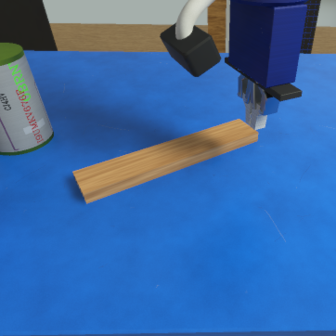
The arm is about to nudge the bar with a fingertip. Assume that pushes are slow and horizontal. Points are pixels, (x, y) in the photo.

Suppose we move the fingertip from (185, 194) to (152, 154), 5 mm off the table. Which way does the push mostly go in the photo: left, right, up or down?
up

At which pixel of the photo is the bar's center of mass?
(174, 154)

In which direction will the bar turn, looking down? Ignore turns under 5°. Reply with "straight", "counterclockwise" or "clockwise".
clockwise
